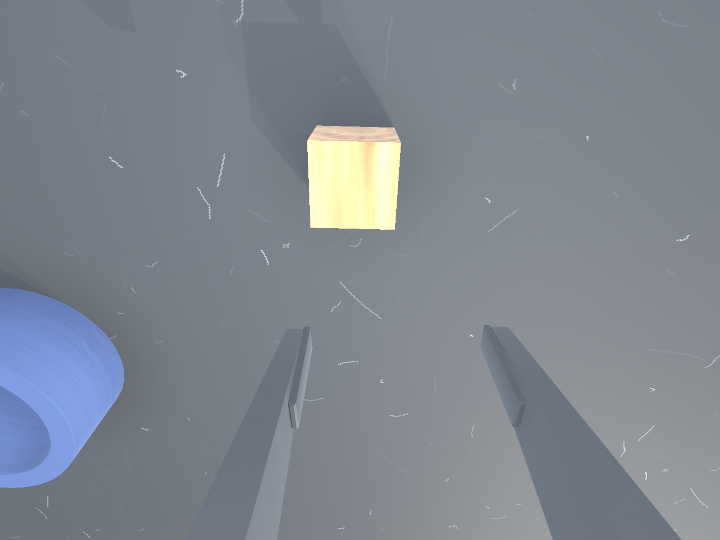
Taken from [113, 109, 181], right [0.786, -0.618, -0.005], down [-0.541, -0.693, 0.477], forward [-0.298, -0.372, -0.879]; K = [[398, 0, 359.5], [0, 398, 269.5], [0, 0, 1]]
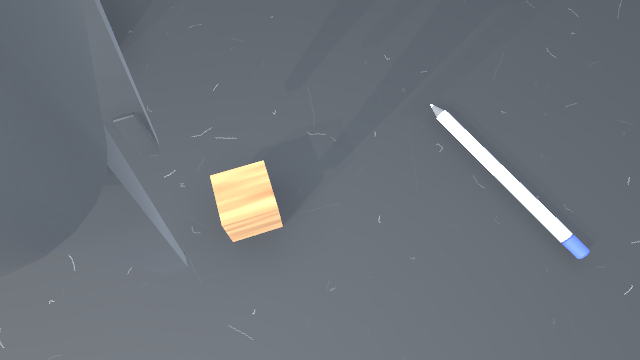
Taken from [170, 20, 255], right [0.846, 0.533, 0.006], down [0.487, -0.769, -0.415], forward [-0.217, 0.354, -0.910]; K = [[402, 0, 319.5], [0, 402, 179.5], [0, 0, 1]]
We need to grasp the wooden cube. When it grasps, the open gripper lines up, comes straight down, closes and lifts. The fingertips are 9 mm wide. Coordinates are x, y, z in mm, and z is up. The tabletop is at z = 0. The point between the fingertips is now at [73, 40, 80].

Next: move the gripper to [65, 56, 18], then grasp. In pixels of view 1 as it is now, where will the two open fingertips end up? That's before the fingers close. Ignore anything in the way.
[290, 235] and [411, 233]

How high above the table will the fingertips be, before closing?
18 mm

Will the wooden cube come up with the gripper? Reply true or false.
false

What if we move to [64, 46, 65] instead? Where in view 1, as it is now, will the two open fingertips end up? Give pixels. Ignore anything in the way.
[285, 313] and [438, 311]

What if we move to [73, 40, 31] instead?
[324, 265] and [451, 264]

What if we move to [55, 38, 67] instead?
[280, 340] and [429, 339]

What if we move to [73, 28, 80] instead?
[334, 359] and [499, 357]
